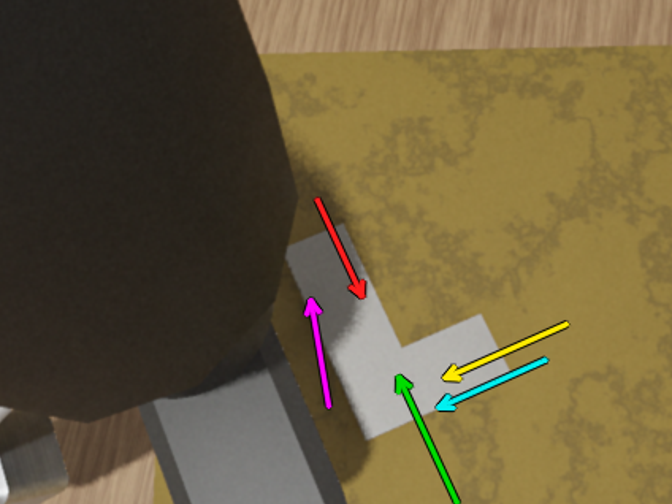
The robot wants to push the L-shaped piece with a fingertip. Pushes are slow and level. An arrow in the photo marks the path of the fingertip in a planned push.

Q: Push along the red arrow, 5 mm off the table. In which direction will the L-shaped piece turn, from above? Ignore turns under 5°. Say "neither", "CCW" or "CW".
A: neither
